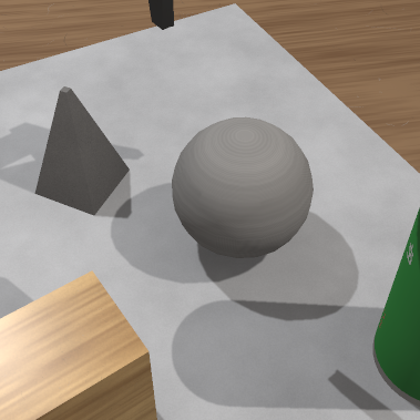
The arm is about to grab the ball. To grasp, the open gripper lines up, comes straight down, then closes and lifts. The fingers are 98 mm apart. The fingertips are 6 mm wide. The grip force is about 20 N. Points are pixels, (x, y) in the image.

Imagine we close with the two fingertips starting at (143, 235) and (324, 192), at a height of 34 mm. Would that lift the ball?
Yes
